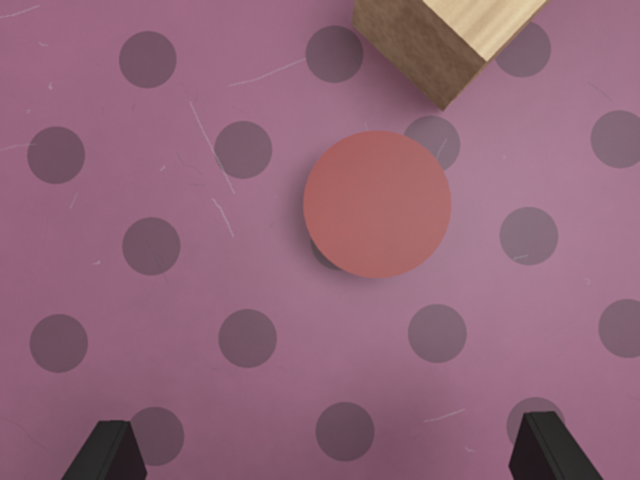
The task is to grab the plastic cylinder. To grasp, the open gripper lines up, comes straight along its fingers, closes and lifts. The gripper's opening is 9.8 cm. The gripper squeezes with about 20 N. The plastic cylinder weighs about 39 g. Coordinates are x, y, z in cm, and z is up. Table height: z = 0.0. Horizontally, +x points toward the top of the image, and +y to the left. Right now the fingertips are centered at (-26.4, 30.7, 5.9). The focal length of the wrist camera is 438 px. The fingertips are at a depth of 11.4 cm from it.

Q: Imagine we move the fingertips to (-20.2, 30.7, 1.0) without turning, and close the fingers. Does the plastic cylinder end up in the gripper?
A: Yes
